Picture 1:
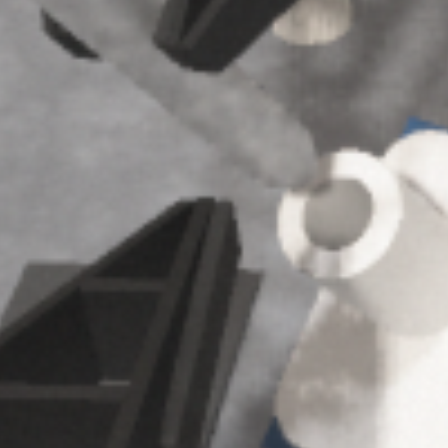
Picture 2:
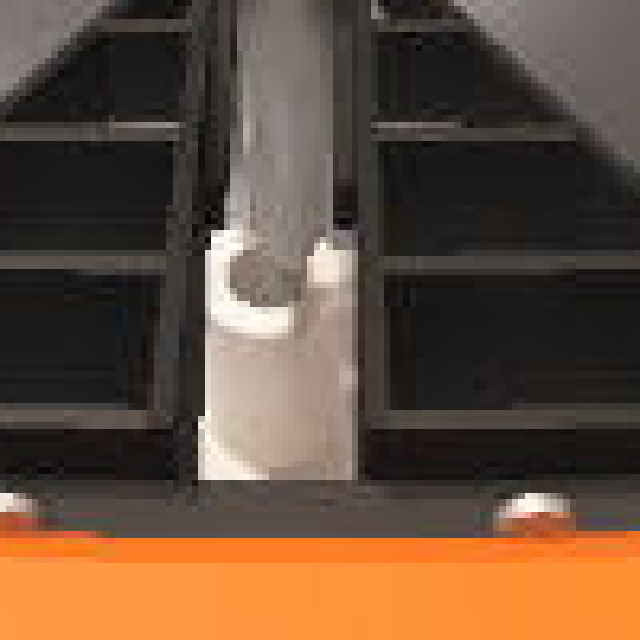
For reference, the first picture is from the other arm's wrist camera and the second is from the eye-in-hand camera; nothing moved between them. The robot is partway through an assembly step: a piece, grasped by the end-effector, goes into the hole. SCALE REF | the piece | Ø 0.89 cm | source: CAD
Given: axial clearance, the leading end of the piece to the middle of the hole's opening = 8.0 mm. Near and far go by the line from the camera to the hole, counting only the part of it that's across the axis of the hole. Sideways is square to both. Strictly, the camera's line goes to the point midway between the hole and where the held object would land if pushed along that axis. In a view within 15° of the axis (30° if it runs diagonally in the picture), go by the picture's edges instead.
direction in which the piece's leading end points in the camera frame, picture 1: [0.28, 0.32, 0.91]
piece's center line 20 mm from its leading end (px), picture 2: (287, 122)
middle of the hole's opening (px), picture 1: (337, 213)
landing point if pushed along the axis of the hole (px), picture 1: (325, 191)

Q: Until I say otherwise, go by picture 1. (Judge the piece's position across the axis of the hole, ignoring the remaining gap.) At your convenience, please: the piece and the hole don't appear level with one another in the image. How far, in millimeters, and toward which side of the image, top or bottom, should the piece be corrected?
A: Toward the bottom, 1.2 mm

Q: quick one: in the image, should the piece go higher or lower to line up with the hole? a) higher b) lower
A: b
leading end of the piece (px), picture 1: (297, 169)
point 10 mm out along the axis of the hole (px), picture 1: (302, 185)
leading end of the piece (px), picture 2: (289, 247)

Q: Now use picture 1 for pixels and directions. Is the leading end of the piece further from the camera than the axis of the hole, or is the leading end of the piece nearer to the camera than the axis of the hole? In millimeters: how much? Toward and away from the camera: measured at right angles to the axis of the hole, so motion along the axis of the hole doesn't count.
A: further, 3.4 mm

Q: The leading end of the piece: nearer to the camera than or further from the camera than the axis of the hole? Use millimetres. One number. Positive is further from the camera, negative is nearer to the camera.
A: +3.4
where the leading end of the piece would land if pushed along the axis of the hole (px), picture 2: (290, 292)
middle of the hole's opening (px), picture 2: (268, 275)
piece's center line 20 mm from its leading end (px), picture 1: (222, 104)
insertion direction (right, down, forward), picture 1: [0.28, 0.31, 0.91]
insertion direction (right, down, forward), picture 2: [0.00, 0.75, 0.66]
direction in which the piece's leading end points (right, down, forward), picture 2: [0.00, 0.74, 0.67]
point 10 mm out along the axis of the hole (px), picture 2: (266, 218)
